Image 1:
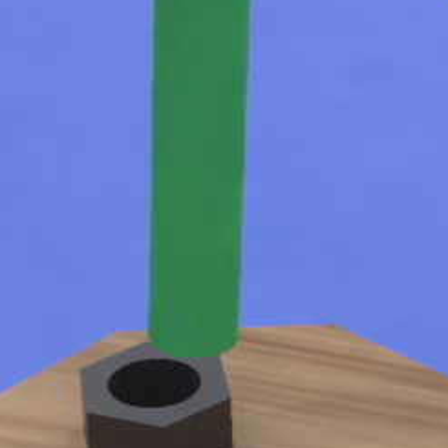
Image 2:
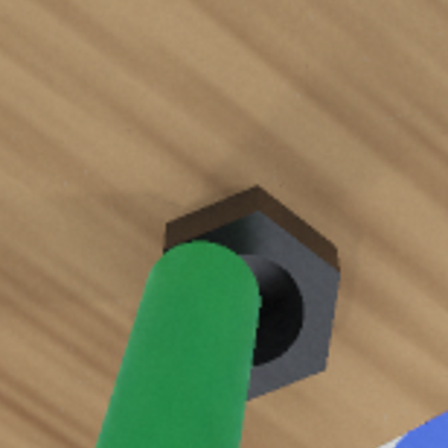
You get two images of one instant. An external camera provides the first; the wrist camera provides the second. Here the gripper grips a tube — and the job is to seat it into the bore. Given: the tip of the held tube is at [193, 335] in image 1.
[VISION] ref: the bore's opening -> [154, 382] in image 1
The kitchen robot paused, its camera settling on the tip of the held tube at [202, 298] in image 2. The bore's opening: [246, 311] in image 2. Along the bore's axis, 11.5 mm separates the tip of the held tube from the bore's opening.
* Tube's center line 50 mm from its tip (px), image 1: [200, 53]
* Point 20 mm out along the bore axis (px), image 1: [148, 278]
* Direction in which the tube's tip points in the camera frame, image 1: [-0.03, 0.89, 0.45]
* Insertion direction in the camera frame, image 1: [0.04, 0.89, 0.46]
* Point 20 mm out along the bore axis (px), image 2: [248, 367]
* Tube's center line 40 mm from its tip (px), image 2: [174, 426]
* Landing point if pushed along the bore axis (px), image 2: [203, 269]
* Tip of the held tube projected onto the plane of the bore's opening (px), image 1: [196, 394]

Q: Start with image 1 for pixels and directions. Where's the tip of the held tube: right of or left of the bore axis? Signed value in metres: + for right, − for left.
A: +0.0068

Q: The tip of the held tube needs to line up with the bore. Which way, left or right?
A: Left

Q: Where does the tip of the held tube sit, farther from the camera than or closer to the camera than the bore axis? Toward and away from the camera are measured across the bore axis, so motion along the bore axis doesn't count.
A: Closer

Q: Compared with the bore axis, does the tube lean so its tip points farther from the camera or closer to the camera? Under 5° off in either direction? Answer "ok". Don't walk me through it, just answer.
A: ok

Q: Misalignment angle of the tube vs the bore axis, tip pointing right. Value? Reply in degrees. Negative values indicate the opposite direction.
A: -3.6

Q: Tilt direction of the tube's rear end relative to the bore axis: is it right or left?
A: Right

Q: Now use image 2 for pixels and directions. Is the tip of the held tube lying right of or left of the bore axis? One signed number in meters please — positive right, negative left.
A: -0.0058
